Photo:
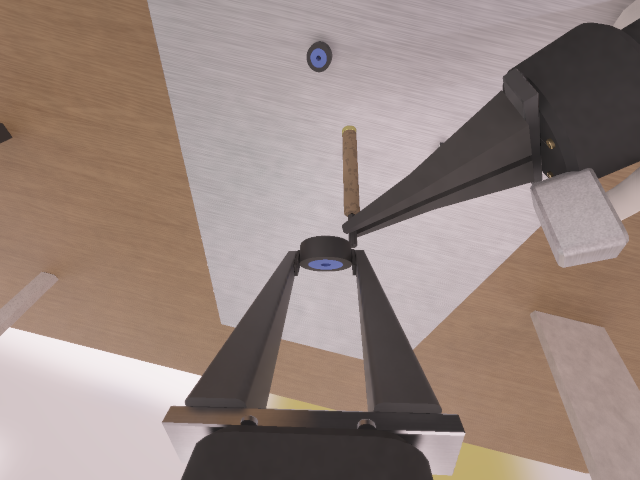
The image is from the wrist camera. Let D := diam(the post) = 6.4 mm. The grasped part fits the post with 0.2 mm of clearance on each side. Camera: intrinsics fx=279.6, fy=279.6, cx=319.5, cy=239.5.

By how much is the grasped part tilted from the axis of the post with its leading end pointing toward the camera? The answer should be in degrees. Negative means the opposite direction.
0

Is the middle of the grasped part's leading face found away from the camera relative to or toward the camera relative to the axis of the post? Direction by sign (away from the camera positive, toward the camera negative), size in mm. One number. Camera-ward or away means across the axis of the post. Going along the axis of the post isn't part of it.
-13.1

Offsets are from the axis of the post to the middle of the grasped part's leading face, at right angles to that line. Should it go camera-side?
No.

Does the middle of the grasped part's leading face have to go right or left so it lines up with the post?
Right
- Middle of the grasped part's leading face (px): (325, 244)
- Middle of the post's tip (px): (353, 247)
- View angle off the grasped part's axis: 69 degrees
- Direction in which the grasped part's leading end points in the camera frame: [0.01, -0.93, 0.37]
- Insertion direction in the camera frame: [0.01, -0.93, 0.37]
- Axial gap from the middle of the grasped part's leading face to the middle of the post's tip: 2.7 mm
